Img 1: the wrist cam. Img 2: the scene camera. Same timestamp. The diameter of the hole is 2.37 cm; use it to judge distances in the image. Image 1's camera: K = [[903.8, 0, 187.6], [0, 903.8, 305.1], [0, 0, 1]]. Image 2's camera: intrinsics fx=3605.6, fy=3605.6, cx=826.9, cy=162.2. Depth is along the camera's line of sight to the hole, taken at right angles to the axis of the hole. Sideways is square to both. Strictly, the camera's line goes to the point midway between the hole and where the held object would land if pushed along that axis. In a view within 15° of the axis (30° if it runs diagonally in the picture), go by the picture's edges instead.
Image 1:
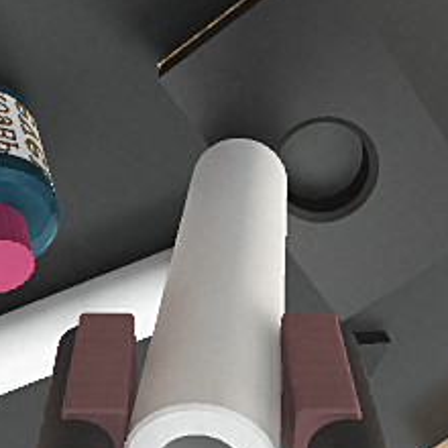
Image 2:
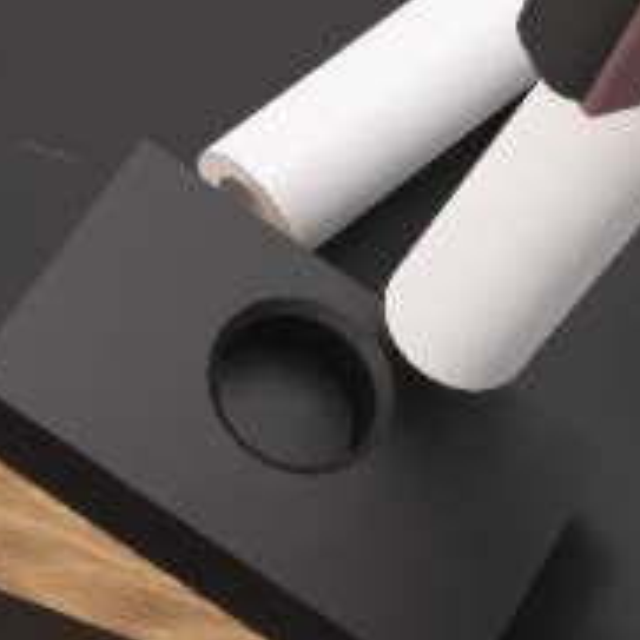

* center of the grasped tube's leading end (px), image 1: (239, 183)

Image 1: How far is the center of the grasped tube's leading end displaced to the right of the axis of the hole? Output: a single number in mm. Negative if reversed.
-20.4

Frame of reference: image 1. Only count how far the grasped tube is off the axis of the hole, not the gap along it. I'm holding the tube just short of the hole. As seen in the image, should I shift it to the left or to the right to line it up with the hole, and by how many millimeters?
To the right, 20.4 mm

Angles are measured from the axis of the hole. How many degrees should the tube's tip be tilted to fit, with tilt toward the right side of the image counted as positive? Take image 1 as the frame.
-6.8°

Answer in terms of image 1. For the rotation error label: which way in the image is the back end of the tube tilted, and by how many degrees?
Left, 6.8°
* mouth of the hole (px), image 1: (323, 171)
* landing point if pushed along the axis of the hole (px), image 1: (237, 169)

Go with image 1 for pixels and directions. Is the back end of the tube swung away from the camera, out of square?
Yes

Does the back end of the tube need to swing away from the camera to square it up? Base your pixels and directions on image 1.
No
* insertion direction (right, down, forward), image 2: [-0.43, 0.45, 0.78]
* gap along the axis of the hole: 10.4 mm
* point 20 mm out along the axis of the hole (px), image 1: (334, 198)
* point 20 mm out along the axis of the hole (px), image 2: (347, 326)
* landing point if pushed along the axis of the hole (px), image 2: (433, 350)
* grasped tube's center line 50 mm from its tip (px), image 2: (607, 131)
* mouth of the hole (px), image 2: (301, 384)

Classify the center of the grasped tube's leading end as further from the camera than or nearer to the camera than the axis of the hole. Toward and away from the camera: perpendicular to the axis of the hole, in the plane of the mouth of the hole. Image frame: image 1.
nearer

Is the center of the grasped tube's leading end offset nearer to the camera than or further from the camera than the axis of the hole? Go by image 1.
nearer
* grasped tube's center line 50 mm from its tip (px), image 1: (225, 287)
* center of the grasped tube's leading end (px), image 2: (458, 321)
